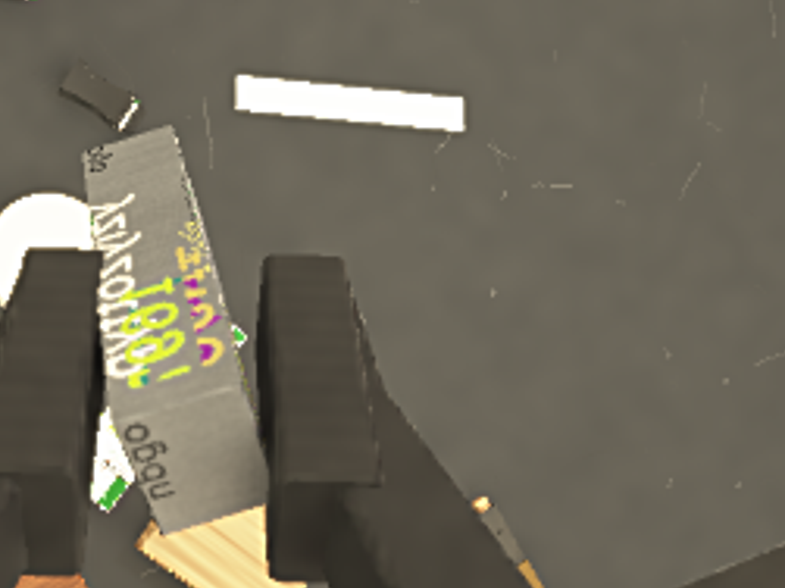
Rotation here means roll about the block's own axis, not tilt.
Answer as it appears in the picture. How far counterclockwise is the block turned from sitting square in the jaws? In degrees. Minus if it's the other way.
18
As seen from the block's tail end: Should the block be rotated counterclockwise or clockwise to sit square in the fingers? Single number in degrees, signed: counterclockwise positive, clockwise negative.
-18
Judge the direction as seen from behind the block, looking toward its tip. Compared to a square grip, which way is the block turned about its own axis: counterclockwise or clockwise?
counterclockwise
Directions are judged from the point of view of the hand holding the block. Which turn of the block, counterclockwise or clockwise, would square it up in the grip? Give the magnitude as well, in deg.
clockwise, 18°
